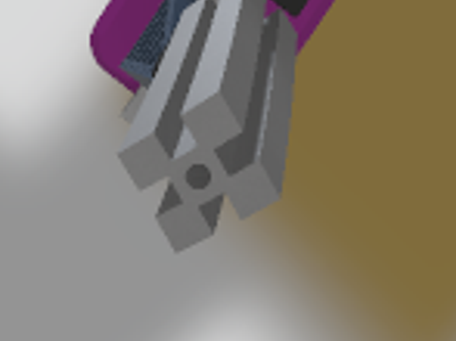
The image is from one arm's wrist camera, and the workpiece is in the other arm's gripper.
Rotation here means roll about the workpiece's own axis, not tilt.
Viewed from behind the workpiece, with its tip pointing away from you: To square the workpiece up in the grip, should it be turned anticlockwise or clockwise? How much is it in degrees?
19.8° clockwise
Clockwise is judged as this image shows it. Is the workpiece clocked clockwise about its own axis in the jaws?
yes
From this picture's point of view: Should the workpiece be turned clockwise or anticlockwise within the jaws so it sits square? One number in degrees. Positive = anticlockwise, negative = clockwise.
19.8
